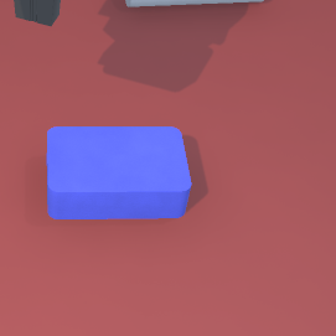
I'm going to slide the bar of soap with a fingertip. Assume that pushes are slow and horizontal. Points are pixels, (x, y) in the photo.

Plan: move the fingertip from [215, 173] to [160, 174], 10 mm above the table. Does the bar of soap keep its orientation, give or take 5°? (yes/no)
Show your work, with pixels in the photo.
In the photo, it goes mostly left.
The center of mass is at [115, 171].
The push's line passes through the center of mass.
Pushing left, through the center of mass, slides it with almost no turn.
Answer: yes
